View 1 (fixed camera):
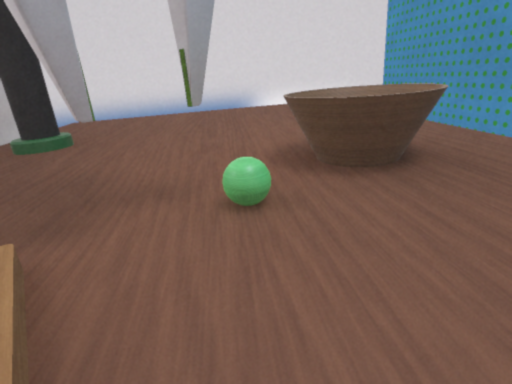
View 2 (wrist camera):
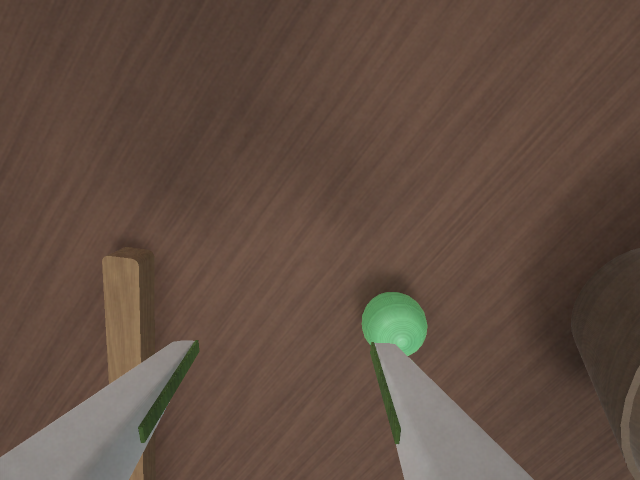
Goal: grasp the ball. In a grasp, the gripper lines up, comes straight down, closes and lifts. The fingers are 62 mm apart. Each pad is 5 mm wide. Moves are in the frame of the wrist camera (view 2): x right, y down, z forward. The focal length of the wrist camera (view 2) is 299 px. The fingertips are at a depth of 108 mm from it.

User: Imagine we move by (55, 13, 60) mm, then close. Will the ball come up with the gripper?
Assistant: Yes.

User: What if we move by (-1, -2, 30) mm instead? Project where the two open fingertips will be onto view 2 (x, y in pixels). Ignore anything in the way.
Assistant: (223, 318) and (358, 320)

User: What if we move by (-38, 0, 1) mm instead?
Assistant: (95, 345) and (266, 346)
